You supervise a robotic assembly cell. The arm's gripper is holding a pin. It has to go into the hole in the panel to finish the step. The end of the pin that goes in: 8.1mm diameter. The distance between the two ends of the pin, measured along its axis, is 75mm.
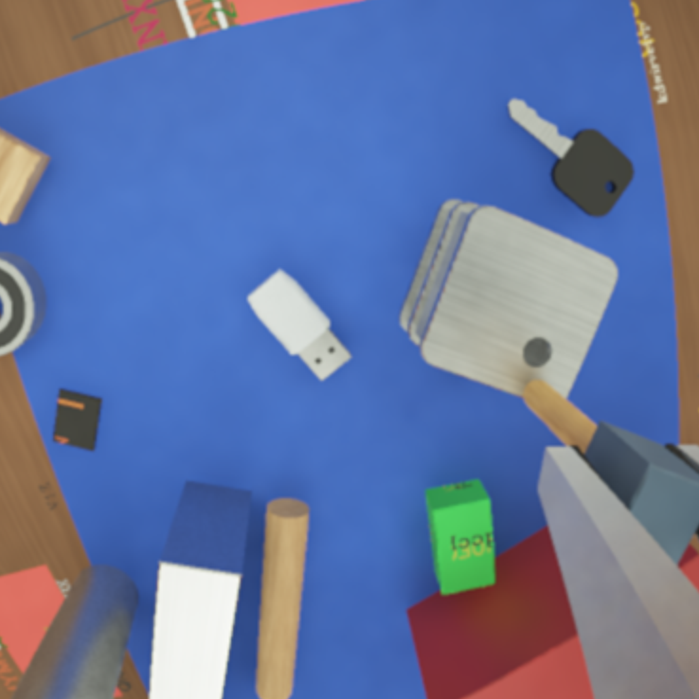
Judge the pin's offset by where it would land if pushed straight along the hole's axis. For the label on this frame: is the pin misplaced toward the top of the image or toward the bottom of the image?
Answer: Bottom
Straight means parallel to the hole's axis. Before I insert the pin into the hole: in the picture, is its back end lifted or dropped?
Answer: Lifted
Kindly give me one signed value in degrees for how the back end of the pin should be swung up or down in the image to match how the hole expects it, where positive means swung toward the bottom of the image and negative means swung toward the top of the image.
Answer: +1.9°
